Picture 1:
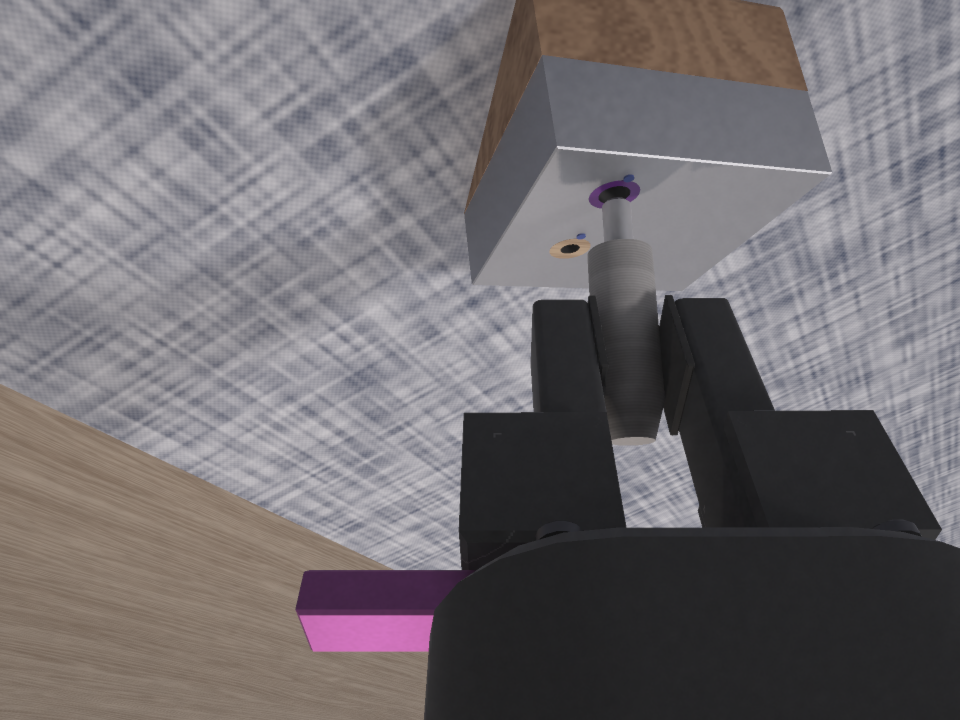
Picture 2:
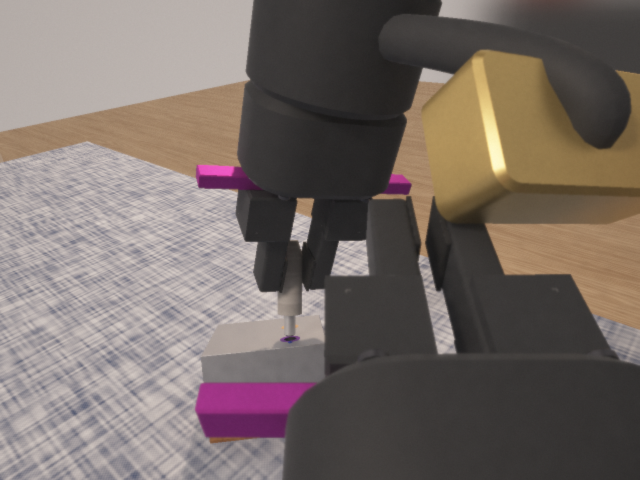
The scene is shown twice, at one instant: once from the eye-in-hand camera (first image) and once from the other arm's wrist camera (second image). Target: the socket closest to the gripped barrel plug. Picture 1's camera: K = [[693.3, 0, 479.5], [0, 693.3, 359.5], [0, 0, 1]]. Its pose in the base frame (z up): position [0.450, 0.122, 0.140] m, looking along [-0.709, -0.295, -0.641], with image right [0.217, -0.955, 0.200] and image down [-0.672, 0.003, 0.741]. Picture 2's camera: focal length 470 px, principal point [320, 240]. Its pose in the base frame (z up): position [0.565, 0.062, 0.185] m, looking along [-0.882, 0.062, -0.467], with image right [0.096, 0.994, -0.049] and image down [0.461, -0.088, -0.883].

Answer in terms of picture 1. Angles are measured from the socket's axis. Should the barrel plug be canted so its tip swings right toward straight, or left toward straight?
Left
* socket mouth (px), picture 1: [614, 194]
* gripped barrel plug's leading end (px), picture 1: [616, 202]
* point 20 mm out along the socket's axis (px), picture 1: [631, 288]
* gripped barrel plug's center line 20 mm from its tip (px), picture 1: [622, 297]
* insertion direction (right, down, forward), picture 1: [-0.10, -0.94, 0.32]
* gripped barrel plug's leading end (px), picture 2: [289, 335]
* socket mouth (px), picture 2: [290, 338]
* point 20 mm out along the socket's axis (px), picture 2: [286, 299]
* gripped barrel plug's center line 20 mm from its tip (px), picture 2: [289, 295]
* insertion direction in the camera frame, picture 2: [0.08, 0.99, 0.09]
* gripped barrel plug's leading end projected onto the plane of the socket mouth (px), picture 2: [290, 339]
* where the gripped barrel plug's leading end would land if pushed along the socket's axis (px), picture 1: [614, 194]
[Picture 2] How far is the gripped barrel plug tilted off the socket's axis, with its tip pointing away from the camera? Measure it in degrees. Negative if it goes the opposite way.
-3
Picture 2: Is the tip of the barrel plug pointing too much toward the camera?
Yes
